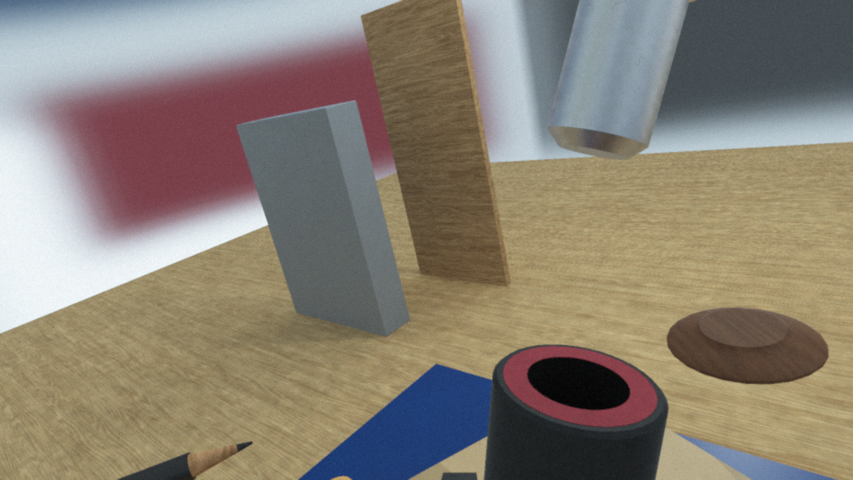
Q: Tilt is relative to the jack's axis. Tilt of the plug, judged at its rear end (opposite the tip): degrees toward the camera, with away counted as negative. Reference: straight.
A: -11°
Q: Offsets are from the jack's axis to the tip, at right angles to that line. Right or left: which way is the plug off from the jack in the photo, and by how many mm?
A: Left, 1.2 mm
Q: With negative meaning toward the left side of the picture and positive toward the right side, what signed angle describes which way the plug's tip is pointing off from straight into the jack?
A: -7°
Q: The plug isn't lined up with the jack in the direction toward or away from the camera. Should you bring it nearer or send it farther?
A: Nearer
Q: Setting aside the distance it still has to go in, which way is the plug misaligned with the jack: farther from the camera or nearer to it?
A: Farther
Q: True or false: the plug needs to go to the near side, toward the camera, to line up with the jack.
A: True
